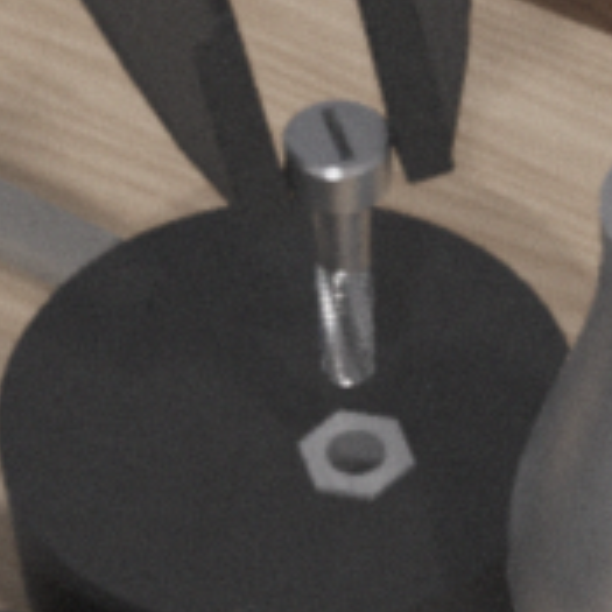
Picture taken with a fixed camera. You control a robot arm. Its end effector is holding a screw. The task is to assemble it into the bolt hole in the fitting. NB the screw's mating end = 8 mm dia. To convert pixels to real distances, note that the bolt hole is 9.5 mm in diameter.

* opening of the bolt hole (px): [356, 452]
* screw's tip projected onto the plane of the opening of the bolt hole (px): [352, 453]
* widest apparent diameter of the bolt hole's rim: 61 px
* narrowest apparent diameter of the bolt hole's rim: 45 px
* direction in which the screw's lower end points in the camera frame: [-0.02, 0.62, 0.78]
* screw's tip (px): [348, 366]
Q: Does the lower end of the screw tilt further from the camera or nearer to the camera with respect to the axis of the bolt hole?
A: further
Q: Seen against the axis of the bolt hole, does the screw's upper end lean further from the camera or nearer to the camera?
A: nearer
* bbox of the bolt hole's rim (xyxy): [325, 429, 386, 475]
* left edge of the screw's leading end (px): [322, 367]
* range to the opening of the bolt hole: 42.5 cm
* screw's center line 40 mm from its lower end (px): [339, 176]
